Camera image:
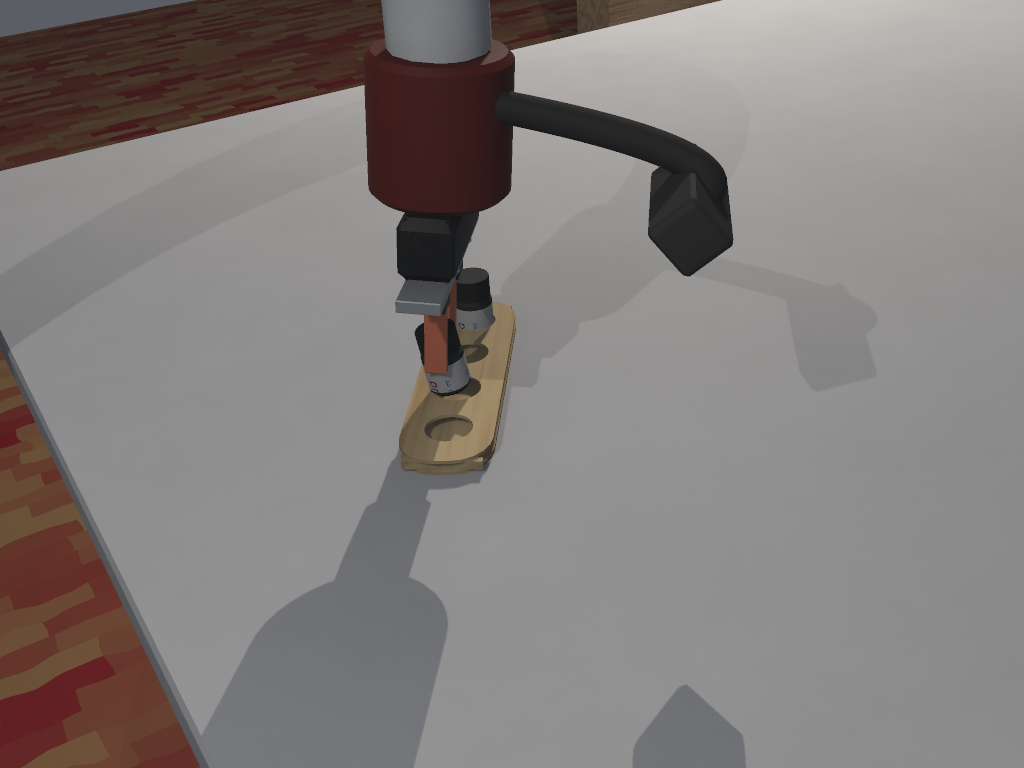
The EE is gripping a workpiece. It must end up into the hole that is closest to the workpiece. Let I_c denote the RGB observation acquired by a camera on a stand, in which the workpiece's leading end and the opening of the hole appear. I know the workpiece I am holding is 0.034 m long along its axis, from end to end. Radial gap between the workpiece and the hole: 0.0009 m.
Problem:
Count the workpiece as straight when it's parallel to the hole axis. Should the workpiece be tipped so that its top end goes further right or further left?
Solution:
right
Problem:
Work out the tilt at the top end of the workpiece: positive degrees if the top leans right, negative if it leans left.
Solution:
-8°
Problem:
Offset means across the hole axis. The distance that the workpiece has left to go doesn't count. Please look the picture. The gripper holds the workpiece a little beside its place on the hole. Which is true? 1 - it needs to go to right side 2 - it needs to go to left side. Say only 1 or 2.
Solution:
1
